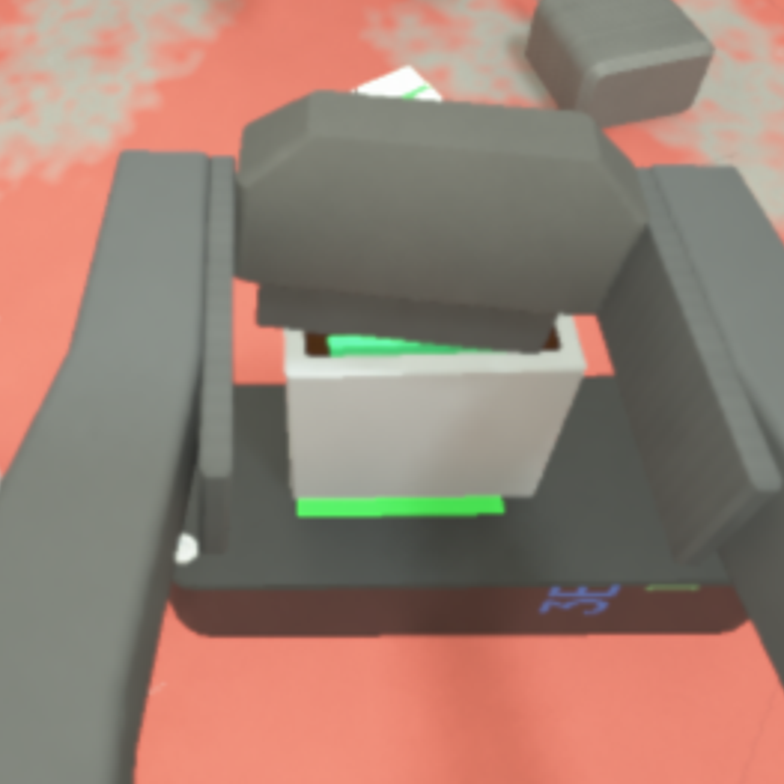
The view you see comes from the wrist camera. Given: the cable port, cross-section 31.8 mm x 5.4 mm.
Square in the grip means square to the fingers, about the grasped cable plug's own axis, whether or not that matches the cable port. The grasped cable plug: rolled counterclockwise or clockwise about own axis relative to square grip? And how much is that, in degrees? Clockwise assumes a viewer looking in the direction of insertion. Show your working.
Across its bottom, its midline runs from (255, 309) to (537, 338)
Square in the fingers, that would run from (255, 320) to (535, 327)
So it's rolled about 5° clockwise
Answer: 5° clockwise
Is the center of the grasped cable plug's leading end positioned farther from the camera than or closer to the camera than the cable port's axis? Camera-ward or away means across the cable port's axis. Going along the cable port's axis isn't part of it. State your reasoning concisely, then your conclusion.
Bottom at (395, 323), cable port at (429, 335)
Gap along the axis ≈ 13.0 mm
Pushed straight in, it lands at (389, 381)
Its miss has a component of 52.5 px closer to the camera
Scale that way ≈ 7.06 px/mm
Offset = 52.5 / 7.06 = 7.4 mm
Answer: Closer
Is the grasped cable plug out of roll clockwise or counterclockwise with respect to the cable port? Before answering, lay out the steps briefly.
Across its bottom, its midline runs from (255, 309) to (537, 338)
Matched to the cable port, that would run from (255, 320) to (535, 327)
So it's rolled about 5° clockwise
Answer: Clockwise
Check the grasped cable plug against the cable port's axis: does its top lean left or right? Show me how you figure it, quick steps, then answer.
Bottom at (395, 323)
30 mm back along its center line: (448, 132)
If it were straight, that would be at (416, 138)
The difference has a component of 31.3 px right
At about 11.64 px/mm, that's 31.3 / 11.64 = 2.7 mm
Its top leans asin(2.7 / 30) = 5° that way, so its bottom points left
Answer: Right
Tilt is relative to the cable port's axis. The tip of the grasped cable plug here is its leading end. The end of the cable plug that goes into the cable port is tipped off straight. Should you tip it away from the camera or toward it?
away
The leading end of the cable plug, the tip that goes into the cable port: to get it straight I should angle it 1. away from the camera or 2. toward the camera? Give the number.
1
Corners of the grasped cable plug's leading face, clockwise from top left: (257, 291), (534, 319), (540, 357), (253, 327)
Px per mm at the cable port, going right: 8.2
